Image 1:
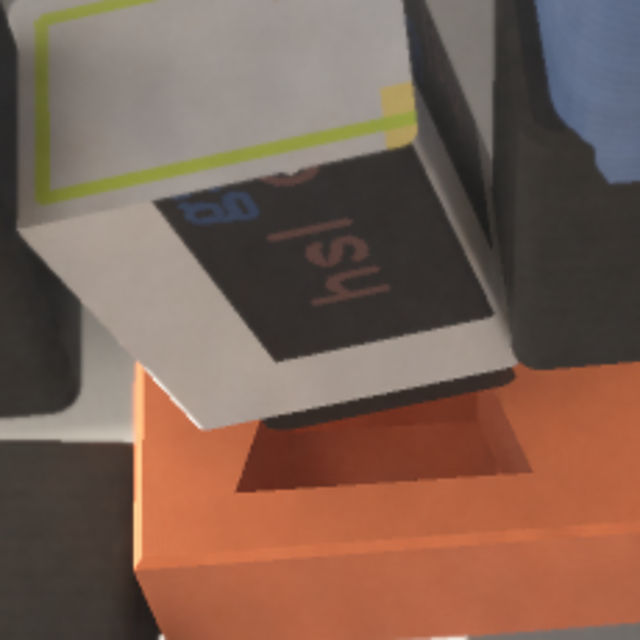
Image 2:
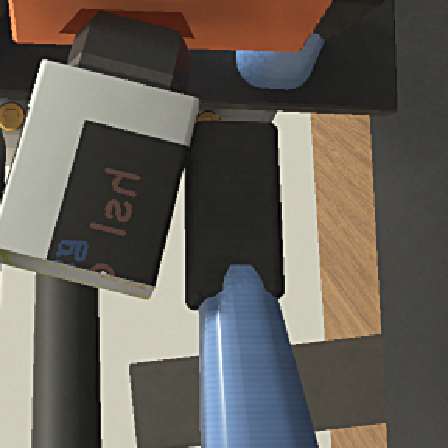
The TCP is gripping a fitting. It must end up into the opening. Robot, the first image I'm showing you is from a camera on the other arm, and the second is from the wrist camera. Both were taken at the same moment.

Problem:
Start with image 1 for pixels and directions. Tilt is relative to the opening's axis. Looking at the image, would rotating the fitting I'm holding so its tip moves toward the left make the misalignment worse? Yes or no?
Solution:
No
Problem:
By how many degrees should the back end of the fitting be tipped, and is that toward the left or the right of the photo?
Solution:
14°, toward the right.
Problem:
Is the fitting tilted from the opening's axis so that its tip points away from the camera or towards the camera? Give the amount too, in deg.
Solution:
Away, 1°
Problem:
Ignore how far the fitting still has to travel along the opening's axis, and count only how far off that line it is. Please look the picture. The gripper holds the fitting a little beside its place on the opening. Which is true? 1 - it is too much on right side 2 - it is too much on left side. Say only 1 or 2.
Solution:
1
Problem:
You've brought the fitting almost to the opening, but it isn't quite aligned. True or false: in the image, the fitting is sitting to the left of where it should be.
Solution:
False
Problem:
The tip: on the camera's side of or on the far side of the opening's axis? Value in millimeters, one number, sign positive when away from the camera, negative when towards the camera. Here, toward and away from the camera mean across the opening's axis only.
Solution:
+2.7
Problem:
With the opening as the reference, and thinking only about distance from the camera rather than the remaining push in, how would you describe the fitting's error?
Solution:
Further from the camera than the target
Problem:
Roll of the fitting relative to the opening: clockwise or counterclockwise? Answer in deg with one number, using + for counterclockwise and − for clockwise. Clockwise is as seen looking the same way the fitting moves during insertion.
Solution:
+2
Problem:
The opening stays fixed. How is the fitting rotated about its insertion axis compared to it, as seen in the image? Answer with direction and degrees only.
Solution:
counterclockwise 2 degrees
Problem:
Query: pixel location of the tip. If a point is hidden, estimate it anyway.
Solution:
(393,366)
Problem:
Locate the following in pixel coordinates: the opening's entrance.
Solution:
(382,421)
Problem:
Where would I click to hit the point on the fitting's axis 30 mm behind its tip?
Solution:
(206,69)
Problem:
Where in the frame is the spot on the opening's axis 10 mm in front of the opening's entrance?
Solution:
(374,339)
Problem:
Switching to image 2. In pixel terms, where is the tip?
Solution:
(138,29)
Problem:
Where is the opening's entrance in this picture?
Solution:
(129,23)
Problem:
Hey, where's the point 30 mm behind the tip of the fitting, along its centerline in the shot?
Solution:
(72,273)
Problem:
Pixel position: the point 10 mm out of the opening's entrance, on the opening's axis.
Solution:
(128,101)
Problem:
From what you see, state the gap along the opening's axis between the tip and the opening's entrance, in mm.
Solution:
1.8 mm
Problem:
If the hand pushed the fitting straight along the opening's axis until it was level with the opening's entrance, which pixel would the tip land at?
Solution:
(138,15)
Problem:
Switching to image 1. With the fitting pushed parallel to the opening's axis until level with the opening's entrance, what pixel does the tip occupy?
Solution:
(394,380)
